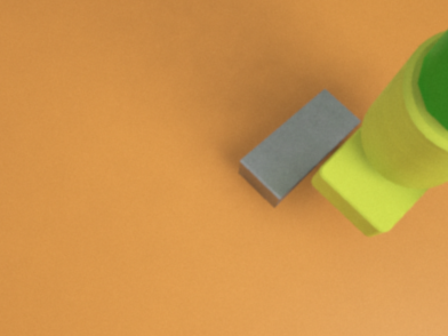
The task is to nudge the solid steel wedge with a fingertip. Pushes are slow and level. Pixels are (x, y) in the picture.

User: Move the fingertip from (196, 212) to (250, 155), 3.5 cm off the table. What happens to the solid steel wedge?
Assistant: It slides, and turns clockwise by about 10° (seen from above).
